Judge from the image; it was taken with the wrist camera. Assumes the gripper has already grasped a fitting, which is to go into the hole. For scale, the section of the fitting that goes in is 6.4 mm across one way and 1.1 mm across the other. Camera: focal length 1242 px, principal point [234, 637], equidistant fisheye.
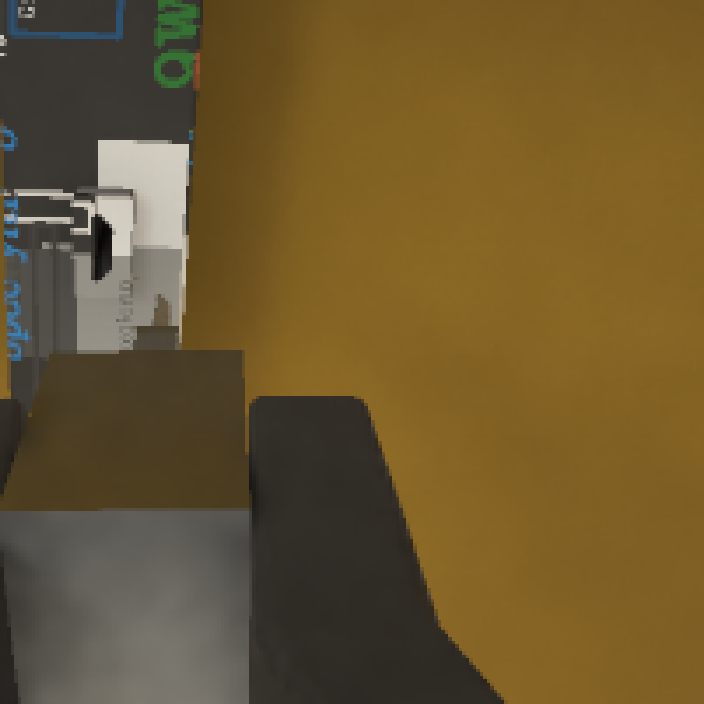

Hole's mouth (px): [101, 248]
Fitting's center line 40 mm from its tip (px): [135, 577]
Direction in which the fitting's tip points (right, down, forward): [-0.01, -0.56, 0.83]
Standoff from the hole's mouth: 16.7 mm
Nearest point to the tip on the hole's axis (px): [85, 343]
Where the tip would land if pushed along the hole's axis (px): [171, 234]
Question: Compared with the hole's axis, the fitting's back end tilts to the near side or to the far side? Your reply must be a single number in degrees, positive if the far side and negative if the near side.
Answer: -12.5
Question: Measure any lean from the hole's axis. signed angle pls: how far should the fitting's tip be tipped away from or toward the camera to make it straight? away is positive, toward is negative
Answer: -12.5°
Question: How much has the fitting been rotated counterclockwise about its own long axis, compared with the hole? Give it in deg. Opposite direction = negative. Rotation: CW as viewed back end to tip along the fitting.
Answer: 4.4
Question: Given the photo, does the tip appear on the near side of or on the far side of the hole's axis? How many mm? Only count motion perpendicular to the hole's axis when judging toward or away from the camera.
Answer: Near side, 2.4 mm
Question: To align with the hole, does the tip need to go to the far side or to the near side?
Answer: Far side
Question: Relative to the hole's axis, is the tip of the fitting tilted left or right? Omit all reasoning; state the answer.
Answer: Right
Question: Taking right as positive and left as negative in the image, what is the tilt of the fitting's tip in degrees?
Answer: 1.6°
